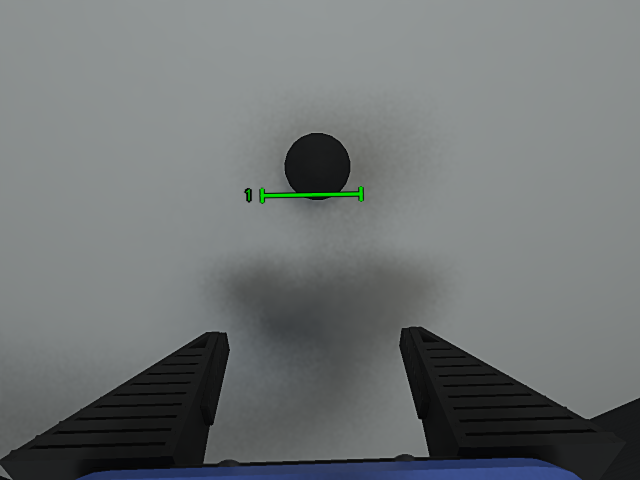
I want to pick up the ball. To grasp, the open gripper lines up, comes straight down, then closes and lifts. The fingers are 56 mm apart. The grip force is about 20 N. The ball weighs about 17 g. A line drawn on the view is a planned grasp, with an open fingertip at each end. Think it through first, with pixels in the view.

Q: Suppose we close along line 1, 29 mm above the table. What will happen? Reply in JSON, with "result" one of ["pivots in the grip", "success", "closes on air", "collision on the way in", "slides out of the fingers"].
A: Open fingertips: (262, 195) and (361, 193)
Way in: clear.
The fingers overlap it by 7 mm from their tips.
They meet a corner or a slope.
That's too steep for friction to hold.
Answer: {"result": "slides out of the fingers"}
